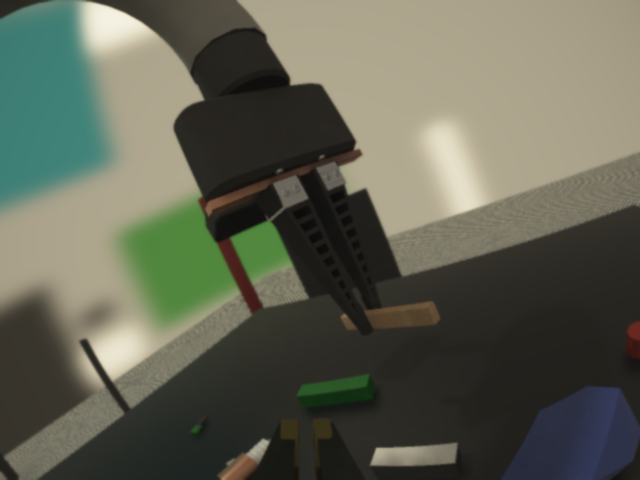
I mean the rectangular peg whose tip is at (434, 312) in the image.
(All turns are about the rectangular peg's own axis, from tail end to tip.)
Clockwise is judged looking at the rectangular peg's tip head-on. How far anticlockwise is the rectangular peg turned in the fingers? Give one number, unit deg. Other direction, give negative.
0
